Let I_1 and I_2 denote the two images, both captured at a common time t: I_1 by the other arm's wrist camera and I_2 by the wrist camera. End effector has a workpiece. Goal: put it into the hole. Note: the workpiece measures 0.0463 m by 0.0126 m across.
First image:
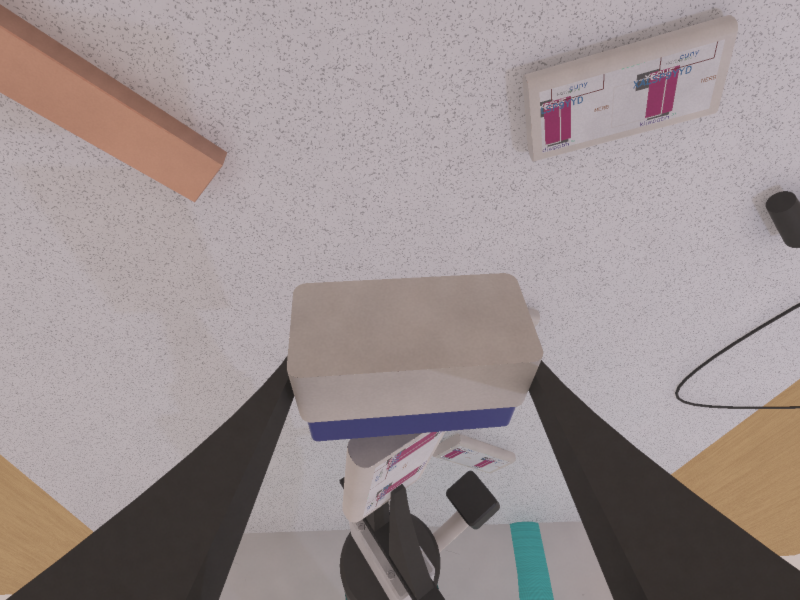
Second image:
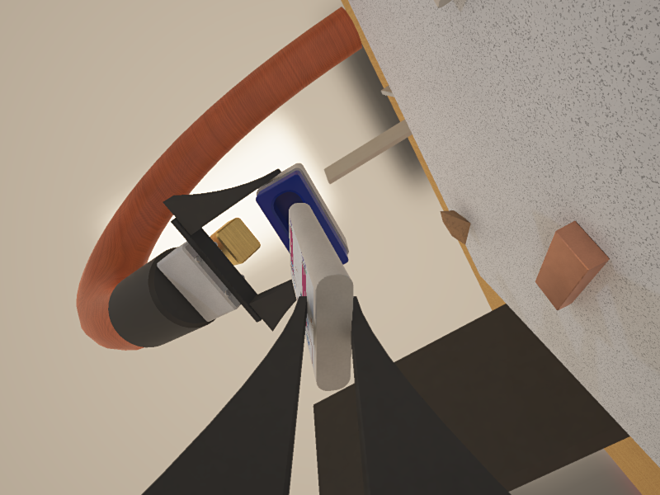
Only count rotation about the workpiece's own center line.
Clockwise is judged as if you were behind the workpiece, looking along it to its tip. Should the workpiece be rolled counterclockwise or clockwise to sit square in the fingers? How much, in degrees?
0°
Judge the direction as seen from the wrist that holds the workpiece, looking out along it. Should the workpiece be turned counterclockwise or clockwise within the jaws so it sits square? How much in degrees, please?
0°
